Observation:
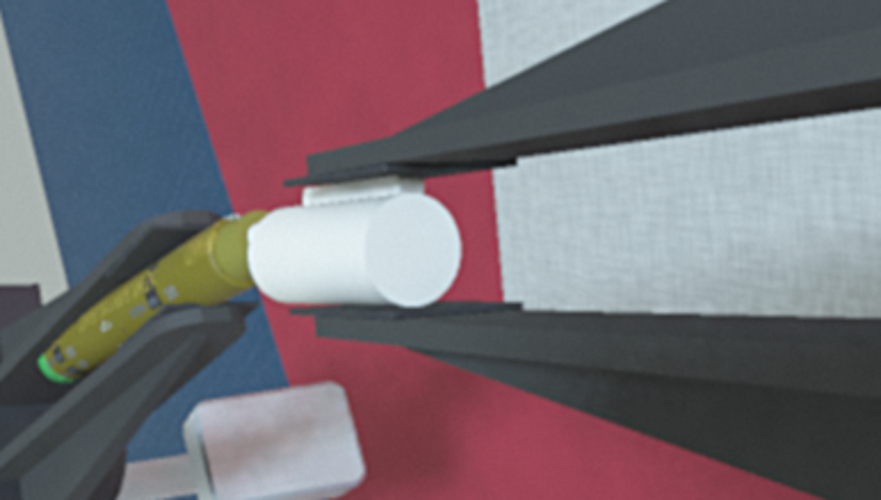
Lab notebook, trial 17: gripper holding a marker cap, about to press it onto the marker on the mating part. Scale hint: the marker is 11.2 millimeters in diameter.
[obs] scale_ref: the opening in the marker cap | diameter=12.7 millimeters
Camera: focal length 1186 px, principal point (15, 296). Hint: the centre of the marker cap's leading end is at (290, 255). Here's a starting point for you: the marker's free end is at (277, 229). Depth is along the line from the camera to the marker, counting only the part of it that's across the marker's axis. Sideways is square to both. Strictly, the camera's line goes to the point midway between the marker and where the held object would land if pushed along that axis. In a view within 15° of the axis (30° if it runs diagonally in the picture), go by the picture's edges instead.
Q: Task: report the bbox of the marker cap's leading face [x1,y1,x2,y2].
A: [248, 208, 331, 302]

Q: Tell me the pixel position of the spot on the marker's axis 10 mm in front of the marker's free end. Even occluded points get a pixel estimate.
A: (308, 211)

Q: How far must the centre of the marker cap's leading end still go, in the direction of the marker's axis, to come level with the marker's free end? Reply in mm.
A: 11.5 mm

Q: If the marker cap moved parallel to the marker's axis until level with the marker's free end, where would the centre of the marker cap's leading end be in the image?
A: (255, 274)

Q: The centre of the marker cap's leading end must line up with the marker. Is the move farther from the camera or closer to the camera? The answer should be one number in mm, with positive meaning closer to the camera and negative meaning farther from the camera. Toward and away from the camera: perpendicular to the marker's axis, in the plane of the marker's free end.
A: -8.2

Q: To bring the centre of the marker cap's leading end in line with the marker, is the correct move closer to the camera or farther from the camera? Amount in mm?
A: farther, 8.2 mm

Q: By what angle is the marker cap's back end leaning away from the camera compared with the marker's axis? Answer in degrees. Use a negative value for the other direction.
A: -6.7

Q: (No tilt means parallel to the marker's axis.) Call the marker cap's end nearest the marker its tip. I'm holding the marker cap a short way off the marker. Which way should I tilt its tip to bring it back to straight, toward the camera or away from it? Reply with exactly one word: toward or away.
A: toward

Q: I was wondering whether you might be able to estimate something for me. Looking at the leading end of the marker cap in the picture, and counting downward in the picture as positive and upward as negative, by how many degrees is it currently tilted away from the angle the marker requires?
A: -12.9°
